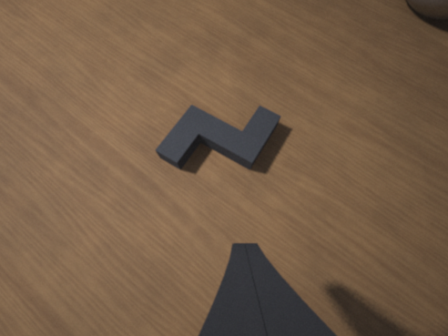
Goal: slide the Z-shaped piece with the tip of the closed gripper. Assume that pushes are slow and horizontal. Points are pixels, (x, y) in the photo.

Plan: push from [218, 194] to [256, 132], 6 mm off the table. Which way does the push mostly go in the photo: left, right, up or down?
up

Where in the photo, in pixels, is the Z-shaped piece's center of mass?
[220, 137]

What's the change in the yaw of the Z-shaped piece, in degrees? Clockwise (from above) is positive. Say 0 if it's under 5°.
-36
